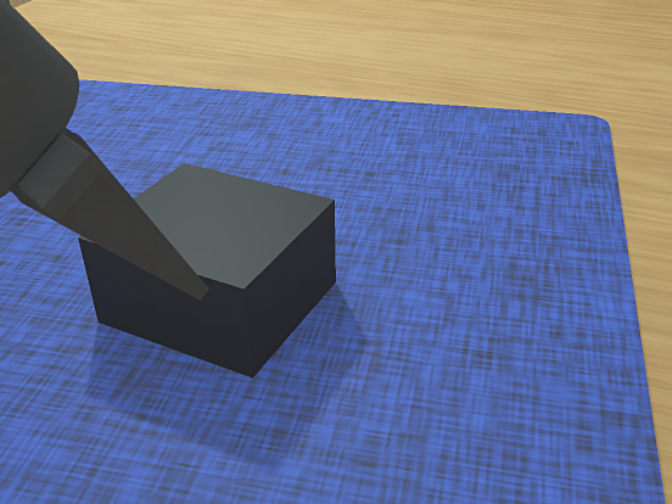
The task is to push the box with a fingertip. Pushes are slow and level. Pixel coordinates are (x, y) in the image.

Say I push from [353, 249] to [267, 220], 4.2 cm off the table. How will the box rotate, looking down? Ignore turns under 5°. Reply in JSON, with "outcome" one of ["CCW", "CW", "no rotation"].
{"outcome": "CCW"}
